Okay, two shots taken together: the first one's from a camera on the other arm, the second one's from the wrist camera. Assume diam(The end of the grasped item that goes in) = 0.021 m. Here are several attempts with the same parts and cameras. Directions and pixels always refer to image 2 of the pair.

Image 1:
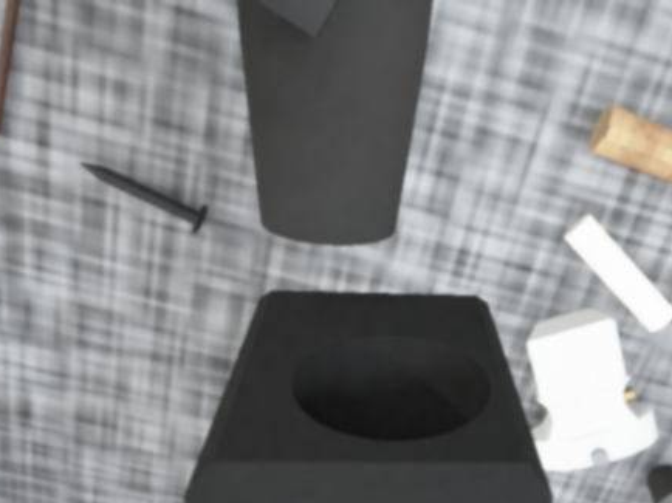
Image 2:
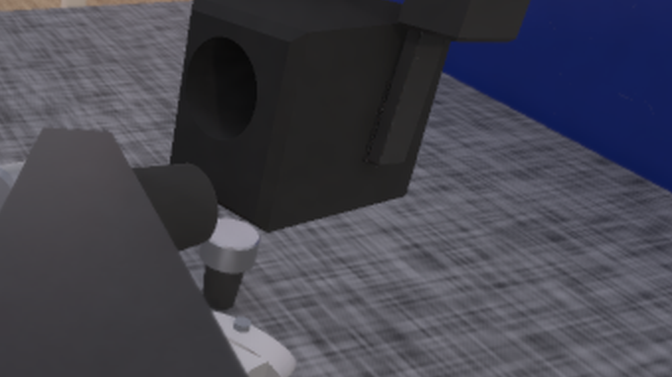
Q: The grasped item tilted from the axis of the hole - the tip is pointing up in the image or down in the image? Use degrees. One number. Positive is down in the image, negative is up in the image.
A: 0.0
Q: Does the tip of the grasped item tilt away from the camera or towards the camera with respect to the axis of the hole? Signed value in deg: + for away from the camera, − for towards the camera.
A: -3.3
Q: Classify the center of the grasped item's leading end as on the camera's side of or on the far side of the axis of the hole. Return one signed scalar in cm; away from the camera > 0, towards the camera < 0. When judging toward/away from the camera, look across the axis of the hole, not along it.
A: 0.26

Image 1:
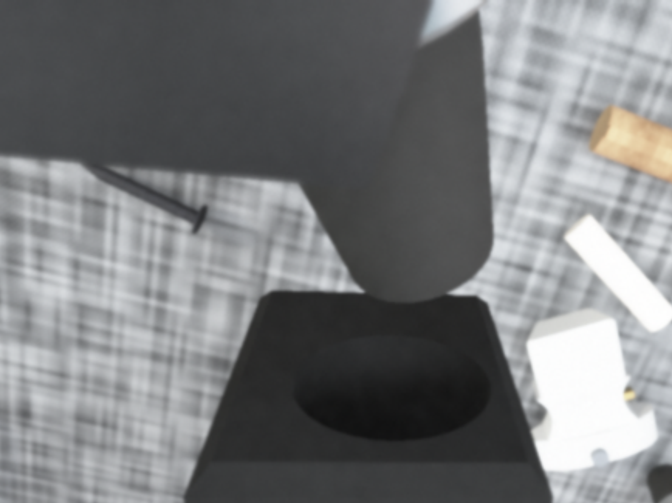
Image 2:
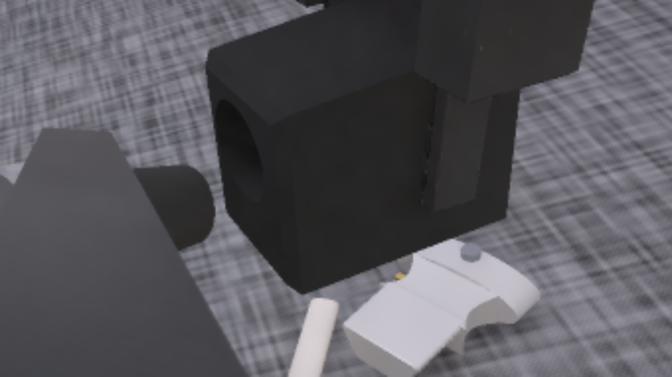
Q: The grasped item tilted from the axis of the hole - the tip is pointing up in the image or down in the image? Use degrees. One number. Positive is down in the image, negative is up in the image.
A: 6.3
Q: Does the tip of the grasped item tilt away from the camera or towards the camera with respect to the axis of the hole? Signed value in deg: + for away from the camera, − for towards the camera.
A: 25.7
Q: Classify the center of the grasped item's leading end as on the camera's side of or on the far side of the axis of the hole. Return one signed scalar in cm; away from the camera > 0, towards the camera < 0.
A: 0.87

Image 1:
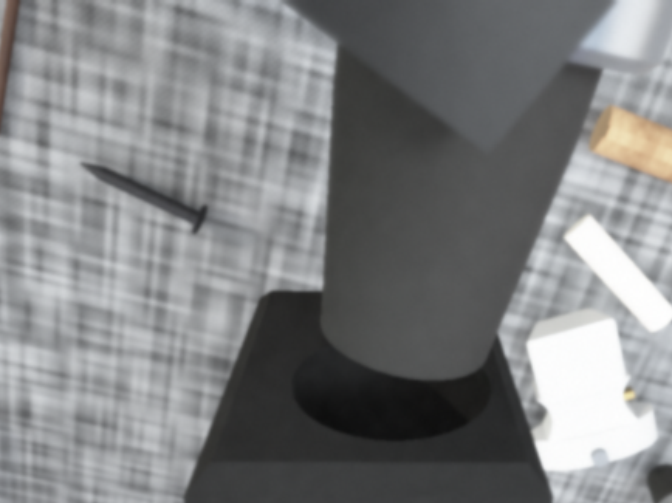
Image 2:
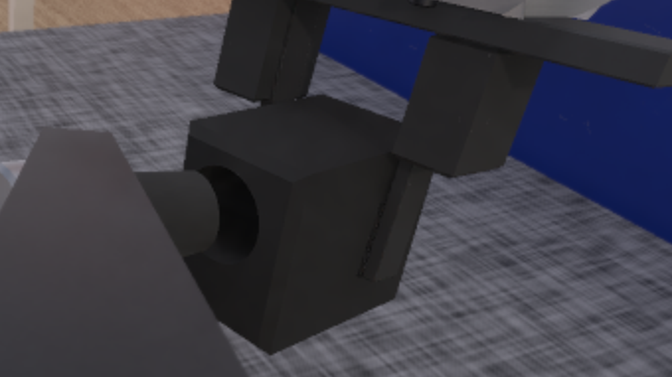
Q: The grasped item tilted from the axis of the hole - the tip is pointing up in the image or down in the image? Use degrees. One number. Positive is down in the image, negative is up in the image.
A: 5.9
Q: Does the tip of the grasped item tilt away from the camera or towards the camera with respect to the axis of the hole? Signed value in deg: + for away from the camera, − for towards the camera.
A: -7.4

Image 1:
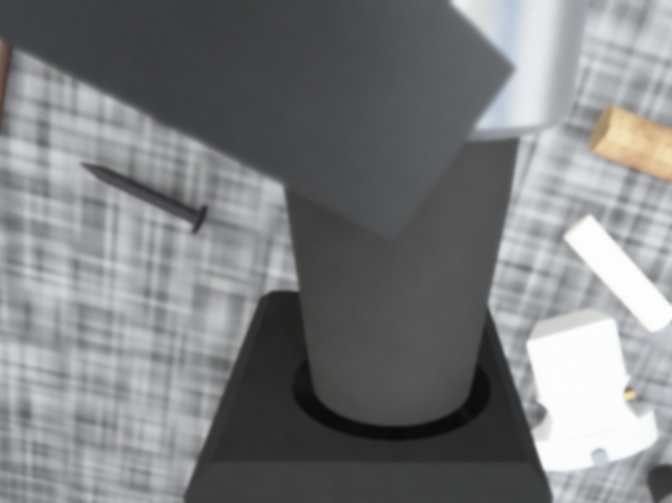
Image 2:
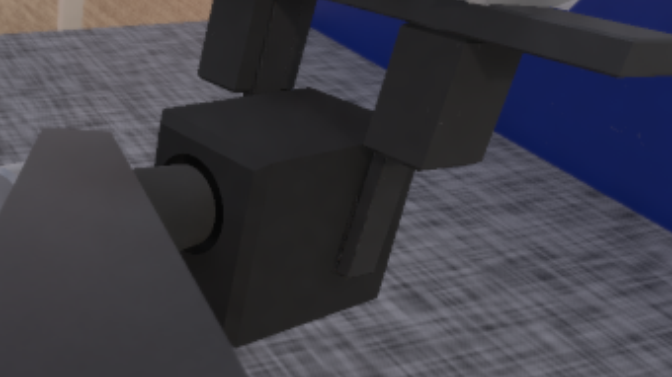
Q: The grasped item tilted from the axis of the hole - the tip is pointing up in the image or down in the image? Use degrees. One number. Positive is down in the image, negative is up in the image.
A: 0.0
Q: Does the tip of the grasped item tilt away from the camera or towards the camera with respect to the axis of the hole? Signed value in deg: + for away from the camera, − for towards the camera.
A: 0.0
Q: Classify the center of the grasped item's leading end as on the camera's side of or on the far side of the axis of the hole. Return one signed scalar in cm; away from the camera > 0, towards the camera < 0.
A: 0.00

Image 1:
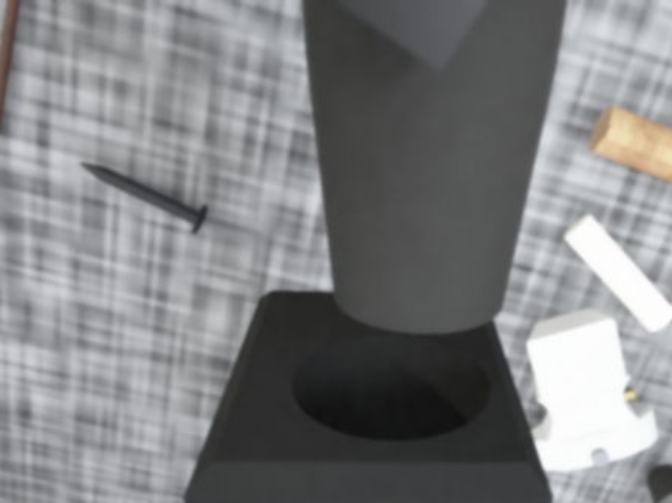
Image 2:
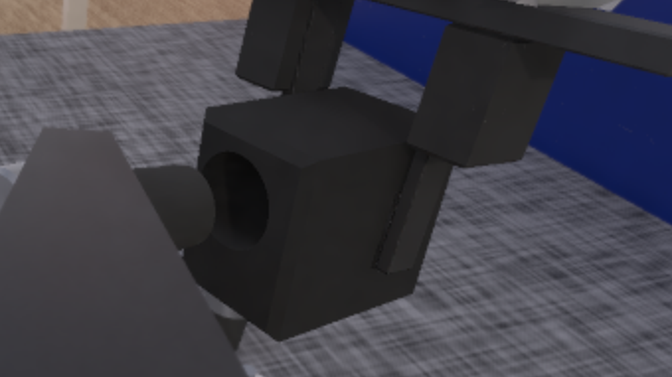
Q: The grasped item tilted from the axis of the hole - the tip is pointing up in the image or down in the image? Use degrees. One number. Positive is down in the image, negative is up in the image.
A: 0.0
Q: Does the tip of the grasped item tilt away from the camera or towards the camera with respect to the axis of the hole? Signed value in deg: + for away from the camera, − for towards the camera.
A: 0.0
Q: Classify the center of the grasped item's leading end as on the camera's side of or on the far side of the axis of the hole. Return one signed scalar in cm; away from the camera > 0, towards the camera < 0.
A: 0.20
